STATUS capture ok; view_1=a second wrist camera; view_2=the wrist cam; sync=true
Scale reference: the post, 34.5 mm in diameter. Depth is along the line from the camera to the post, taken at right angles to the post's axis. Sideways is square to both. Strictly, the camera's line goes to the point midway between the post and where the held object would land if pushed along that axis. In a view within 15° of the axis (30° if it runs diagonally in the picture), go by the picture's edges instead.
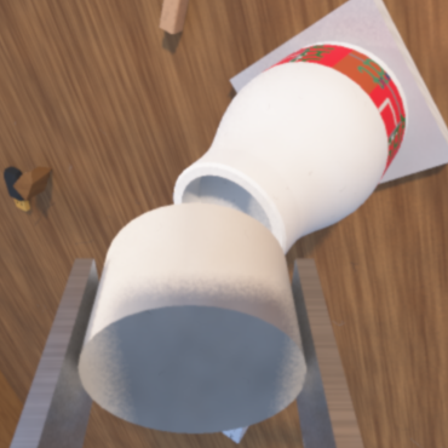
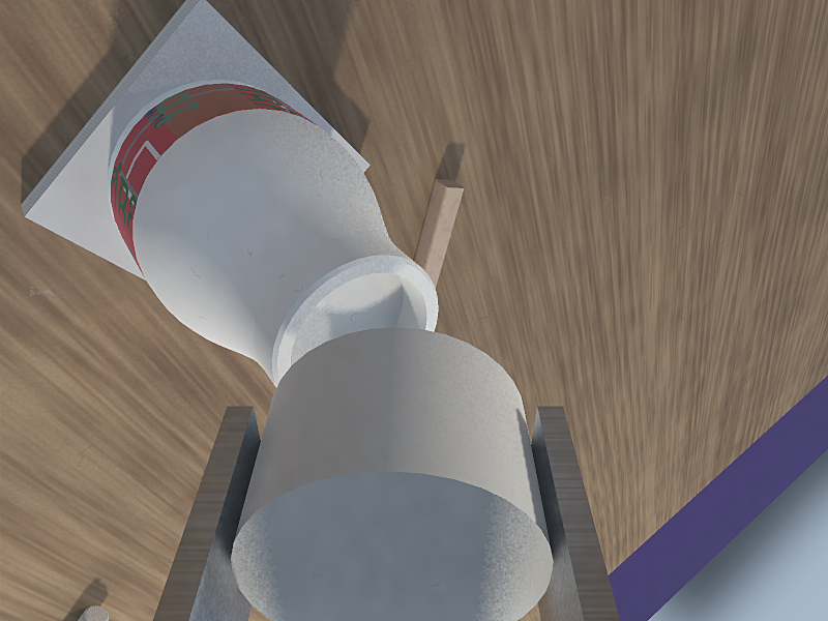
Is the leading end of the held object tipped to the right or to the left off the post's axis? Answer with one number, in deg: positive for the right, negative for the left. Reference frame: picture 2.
29
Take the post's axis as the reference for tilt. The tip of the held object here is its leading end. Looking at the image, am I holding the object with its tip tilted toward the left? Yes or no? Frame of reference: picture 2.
No
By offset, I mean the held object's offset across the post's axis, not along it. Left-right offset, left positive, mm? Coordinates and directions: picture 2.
5.0 mm
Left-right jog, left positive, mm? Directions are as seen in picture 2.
-5.0 mm
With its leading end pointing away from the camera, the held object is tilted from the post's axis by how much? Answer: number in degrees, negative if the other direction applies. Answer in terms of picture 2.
17
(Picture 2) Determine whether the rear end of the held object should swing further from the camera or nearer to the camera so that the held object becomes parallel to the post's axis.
Further
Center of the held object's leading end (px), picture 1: (196, 272)
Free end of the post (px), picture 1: (224, 222)
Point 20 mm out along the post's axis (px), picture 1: (179, 268)
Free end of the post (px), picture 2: (362, 341)
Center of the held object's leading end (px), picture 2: (397, 426)
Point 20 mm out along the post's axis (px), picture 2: (423, 407)
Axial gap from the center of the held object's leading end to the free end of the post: 19.9 mm
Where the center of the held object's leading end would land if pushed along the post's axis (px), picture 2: (339, 357)
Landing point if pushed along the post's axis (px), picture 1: (241, 225)
